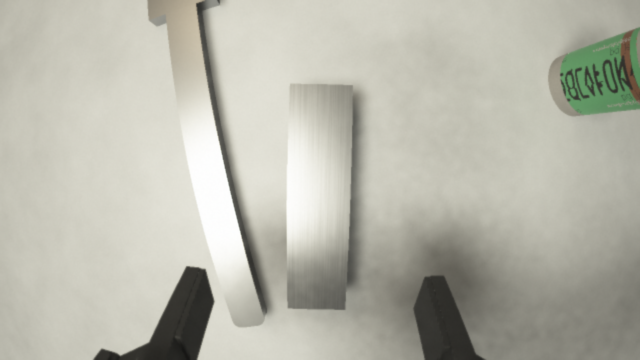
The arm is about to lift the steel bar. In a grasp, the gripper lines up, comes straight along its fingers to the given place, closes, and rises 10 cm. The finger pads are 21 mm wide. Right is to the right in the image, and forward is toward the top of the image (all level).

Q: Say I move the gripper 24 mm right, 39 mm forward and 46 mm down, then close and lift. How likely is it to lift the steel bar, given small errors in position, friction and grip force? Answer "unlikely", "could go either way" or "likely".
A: could go either way
